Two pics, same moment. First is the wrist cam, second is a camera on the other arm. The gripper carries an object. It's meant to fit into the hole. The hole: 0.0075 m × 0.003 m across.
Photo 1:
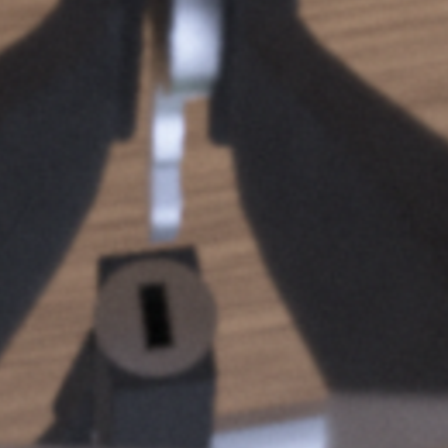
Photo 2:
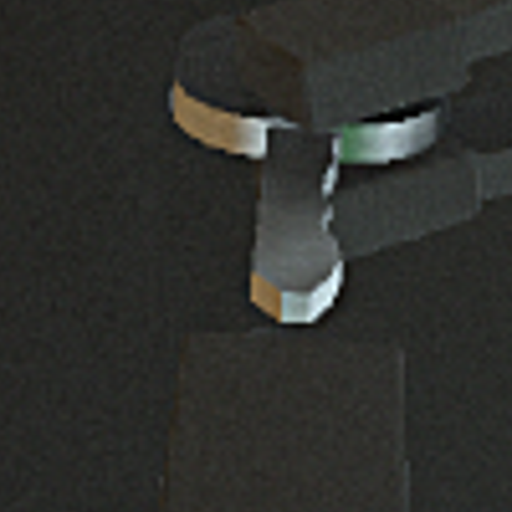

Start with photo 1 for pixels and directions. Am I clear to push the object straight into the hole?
Yes. It's lined up and straight, so guide it straight in.

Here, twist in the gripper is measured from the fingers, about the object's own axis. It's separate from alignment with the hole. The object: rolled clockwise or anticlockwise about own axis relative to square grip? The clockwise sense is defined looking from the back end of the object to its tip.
anticlockwise
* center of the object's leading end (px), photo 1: (160, 232)
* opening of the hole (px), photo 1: (155, 315)
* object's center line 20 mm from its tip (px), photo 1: (166, 98)
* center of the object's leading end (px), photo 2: (295, 308)
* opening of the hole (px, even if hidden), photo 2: (289, 405)
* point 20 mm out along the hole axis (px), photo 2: (298, 269)
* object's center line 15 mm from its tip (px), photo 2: (302, 217)
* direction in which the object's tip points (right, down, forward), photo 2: [-0.02, 0.40, -0.92]
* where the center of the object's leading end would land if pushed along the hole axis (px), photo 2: (289, 406)
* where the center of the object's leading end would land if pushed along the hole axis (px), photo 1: (156, 315)
